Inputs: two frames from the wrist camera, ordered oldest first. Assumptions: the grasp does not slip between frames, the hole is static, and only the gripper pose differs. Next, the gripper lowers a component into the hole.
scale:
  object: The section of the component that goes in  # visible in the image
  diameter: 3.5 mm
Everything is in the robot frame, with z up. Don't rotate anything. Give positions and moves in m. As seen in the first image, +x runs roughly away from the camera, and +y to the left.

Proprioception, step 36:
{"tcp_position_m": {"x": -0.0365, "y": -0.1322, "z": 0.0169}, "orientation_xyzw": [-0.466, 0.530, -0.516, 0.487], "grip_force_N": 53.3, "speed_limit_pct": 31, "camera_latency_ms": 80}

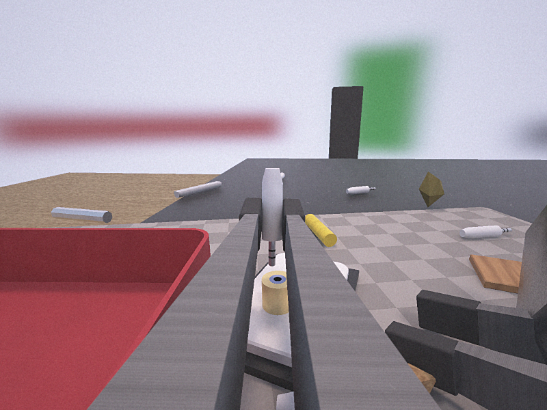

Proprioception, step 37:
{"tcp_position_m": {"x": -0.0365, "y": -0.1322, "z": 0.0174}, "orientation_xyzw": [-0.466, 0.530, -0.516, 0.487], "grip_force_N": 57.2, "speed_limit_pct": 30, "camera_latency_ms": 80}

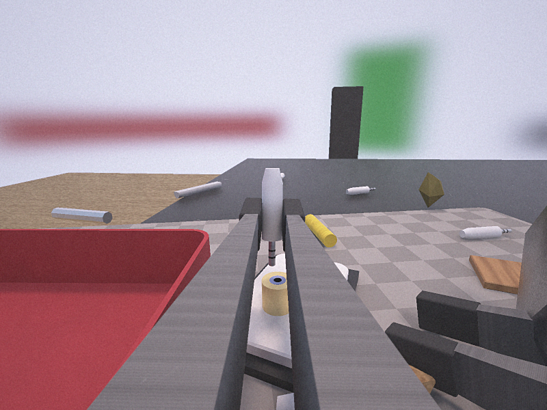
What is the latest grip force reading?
57.2 N

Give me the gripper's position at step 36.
{"x": -0.0365, "y": -0.1322, "z": 0.0169}
